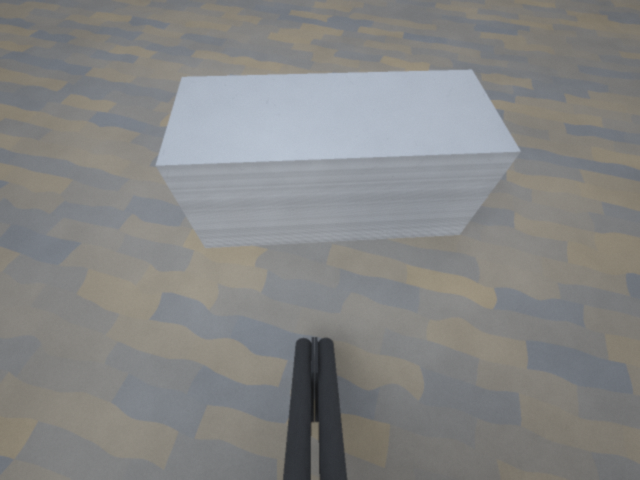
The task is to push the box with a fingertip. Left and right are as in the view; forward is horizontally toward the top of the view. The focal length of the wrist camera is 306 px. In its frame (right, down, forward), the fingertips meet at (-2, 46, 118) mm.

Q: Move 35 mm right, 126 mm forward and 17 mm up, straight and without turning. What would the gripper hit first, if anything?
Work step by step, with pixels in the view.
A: Path of the gripper's tip: (314, 360) to (379, 114)
Height above the table: 10 mm to 27 mm
After 56 mm, a finger hits the box at (347, 211).
Answer: The box

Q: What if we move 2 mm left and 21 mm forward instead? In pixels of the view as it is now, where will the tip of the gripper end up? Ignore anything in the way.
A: (310, 307)
